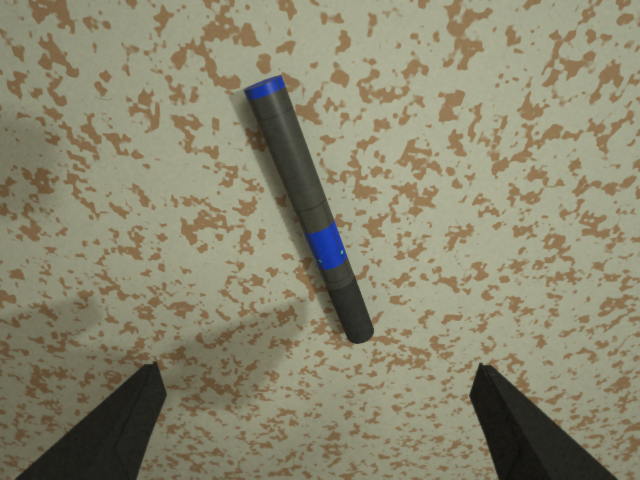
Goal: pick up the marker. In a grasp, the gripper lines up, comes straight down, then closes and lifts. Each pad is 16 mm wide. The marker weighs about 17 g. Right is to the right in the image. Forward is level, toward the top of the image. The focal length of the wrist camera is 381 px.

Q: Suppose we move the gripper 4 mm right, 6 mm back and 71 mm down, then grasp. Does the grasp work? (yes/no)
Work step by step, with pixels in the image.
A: Open fingertips: (223, 267) and (428, 268)
Their height above the table: 13 mm
Way in: clear.
The fingers overlap it by 3 mm from their tips.
They meet a corner or a slope.
That's too steep for friction to hold.
Answer: no

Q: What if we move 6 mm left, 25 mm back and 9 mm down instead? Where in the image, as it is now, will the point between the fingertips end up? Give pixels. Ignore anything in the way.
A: (303, 403)

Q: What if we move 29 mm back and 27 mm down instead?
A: (319, 371)

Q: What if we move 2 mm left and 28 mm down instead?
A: (312, 318)

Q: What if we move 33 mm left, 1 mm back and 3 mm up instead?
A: (214, 388)

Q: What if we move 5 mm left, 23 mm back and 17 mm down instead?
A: (304, 382)

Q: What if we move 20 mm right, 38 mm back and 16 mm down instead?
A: (366, 409)

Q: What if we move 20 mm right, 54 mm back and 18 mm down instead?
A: (365, 429)

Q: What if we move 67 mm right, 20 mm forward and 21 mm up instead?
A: (585, 396)
